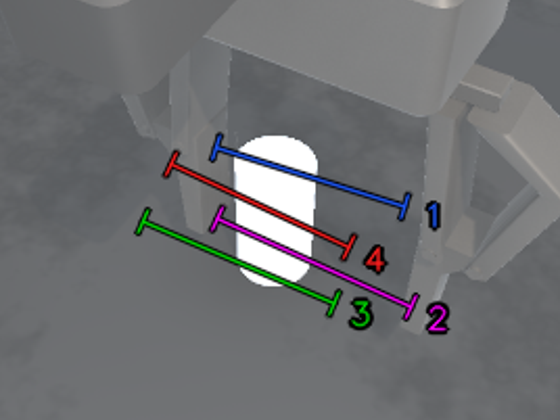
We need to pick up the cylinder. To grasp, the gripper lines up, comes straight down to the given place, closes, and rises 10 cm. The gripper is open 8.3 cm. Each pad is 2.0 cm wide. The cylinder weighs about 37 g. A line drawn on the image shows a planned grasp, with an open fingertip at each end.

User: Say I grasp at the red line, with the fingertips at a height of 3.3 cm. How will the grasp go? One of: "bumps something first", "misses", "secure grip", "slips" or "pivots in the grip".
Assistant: secure grip
